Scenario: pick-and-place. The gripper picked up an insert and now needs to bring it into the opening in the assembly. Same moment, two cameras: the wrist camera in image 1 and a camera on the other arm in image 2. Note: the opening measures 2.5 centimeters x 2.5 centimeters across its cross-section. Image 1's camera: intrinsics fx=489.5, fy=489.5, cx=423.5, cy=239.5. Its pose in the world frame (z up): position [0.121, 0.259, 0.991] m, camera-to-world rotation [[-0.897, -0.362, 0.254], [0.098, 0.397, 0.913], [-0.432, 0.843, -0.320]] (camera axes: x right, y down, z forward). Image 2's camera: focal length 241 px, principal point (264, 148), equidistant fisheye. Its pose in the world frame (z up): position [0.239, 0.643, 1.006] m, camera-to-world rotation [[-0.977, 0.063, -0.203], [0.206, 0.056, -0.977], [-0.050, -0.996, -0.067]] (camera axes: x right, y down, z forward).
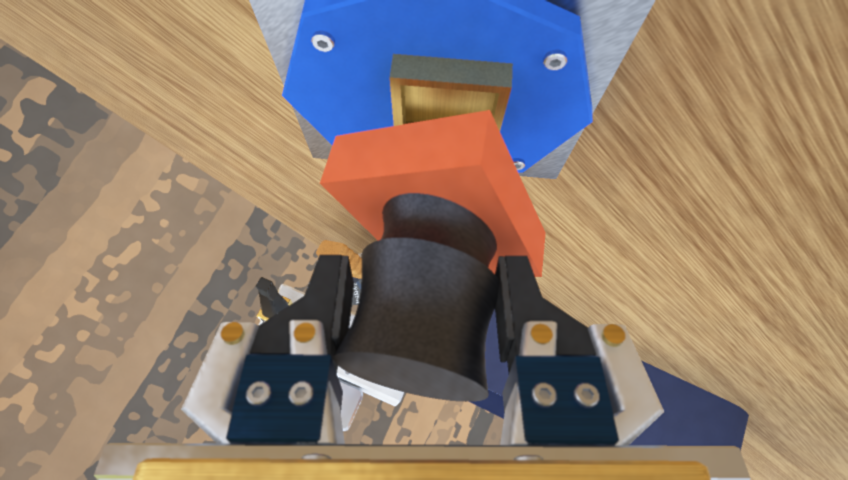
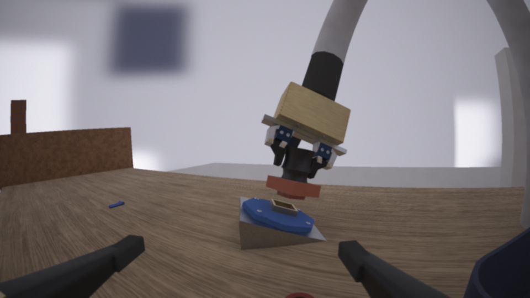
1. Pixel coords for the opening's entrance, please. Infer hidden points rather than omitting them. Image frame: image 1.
(447, 118)
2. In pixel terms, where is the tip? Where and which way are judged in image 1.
(453, 169)
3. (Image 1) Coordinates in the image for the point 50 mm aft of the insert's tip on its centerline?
(418, 343)
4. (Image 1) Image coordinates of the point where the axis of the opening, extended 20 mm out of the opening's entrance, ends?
(441, 182)
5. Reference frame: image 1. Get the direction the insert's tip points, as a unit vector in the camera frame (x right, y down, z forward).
[0.19, -0.88, 0.44]
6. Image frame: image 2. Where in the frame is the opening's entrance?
(284, 204)
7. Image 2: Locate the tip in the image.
(290, 197)
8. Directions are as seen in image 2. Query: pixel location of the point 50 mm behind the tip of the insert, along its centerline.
(298, 156)
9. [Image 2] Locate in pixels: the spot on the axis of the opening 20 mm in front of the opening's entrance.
(289, 189)
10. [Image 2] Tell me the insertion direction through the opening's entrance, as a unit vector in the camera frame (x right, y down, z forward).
[-0.30, 0.95, 0.03]
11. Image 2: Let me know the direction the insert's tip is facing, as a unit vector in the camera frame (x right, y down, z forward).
[-0.19, 0.98, -0.06]
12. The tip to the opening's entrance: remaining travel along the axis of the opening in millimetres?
12.3 mm
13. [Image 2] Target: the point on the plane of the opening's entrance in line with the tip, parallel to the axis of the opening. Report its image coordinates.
(287, 206)
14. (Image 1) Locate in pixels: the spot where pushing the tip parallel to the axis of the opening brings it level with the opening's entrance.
(456, 131)
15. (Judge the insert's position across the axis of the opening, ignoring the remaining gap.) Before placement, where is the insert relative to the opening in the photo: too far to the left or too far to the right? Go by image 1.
It's too far to the right.
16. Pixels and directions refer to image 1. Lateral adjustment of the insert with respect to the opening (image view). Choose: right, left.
Left
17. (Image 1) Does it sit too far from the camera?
Yes.
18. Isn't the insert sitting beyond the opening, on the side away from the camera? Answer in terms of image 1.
Yes
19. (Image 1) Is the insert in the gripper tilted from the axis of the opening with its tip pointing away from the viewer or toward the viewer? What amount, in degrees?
Away, 6°
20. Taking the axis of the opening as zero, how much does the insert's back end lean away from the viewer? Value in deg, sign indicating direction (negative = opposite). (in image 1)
-6
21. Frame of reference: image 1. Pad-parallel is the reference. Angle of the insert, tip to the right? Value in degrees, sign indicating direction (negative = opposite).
11
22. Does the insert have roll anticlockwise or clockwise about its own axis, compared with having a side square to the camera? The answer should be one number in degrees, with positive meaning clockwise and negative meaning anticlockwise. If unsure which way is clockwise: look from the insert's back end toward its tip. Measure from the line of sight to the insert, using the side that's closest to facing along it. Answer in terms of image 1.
-28
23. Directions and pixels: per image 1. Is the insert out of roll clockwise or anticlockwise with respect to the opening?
Anticlockwise
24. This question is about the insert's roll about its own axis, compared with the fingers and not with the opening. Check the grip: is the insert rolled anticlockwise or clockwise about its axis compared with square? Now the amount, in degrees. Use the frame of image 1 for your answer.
Anticlockwise, 25°
